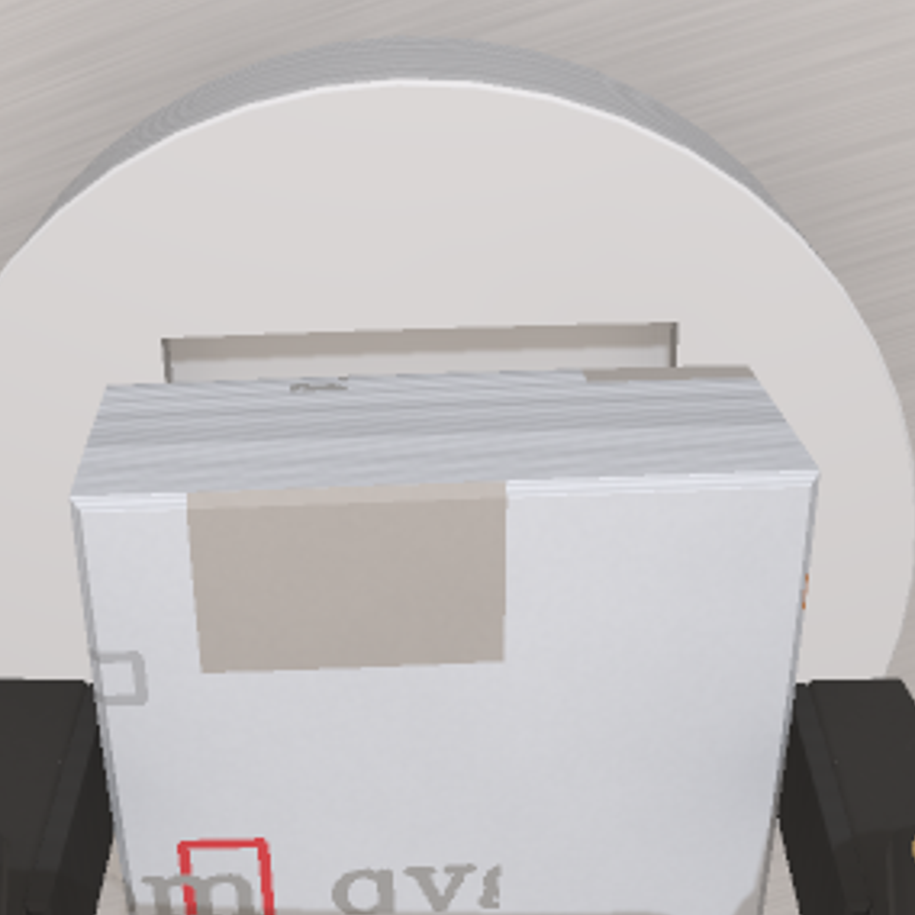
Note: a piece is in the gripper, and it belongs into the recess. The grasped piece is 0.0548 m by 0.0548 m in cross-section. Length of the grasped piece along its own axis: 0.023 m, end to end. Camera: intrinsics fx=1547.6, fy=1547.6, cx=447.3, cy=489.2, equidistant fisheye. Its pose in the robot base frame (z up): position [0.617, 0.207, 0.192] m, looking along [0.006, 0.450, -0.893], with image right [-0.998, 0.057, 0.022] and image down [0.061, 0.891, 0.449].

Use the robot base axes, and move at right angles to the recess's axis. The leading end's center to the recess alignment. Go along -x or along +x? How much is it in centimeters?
+x, 0.09 cm

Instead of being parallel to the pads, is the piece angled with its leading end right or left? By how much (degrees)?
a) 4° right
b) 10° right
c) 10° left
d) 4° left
d

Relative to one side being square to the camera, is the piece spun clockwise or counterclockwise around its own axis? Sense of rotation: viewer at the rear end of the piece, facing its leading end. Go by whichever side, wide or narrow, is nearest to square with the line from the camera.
clockwise

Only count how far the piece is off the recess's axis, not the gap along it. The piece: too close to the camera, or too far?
Too close

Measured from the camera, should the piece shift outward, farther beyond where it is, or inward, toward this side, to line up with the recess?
Outward

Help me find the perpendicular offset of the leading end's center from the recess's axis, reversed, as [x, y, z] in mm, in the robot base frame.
[0.9, 13.0, 0.0]

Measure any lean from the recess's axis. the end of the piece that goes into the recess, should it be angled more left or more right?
right

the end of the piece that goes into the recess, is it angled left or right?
left

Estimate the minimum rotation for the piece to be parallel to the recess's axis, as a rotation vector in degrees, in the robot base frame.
[-1, 3, 0]
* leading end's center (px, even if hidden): [432, 647]
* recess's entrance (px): [426, 557]
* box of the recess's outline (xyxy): [161, 322, 678, 758]
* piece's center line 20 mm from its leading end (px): [449, 774]
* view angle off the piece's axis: 32°
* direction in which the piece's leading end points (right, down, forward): [-0.08, -0.43, 0.90]
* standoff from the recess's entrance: 4.04 cm
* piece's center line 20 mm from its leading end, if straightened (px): [436, 778]
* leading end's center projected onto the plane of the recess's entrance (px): [428, 458]
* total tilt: 3°
